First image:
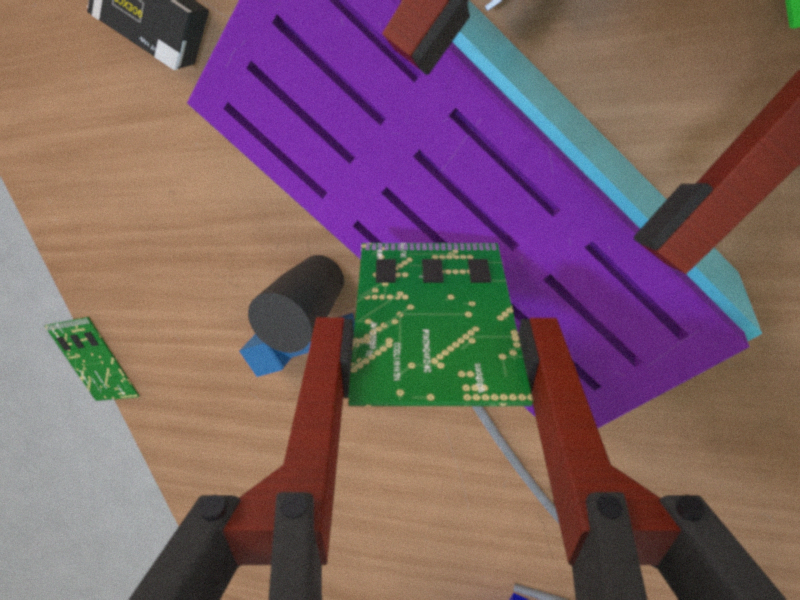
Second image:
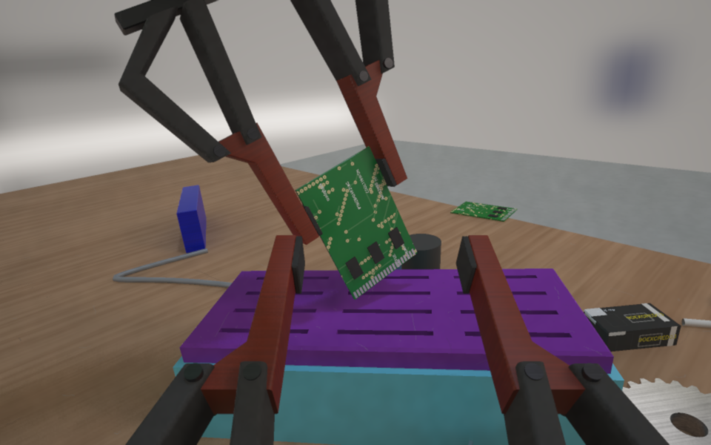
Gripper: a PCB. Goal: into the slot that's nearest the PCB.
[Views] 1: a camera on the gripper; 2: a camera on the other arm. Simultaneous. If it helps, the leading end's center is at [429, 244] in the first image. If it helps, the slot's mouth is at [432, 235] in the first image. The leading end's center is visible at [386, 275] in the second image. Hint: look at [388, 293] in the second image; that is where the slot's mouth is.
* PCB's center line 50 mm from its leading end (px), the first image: [437, 360]
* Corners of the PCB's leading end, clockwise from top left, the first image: [362, 242], [496, 242], [496, 246], [362, 246]
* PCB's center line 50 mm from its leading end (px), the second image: [346, 193]
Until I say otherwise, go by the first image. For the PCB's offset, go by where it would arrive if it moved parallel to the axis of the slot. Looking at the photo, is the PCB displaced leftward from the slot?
No
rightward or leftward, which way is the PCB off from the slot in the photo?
rightward
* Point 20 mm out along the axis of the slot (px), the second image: [386, 260]
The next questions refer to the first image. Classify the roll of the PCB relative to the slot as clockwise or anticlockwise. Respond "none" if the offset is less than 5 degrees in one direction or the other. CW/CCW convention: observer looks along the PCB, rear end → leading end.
Anticlockwise
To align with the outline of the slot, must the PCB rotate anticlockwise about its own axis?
No
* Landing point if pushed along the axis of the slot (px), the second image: [387, 296]
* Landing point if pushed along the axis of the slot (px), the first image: [439, 228]
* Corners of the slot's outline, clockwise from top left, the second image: [347, 291], [430, 291], [430, 294], [347, 294]
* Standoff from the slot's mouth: 12.9 mm
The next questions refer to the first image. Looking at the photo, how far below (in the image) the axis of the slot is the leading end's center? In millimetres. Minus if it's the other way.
-2.7
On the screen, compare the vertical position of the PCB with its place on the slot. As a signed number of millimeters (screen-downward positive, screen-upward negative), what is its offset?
-2.7 mm
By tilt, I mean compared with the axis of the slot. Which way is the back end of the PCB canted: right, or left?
It's canted right.
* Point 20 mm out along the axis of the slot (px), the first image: [416, 260]
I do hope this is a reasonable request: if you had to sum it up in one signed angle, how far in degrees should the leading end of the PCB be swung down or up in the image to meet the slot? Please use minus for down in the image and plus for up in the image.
-10°
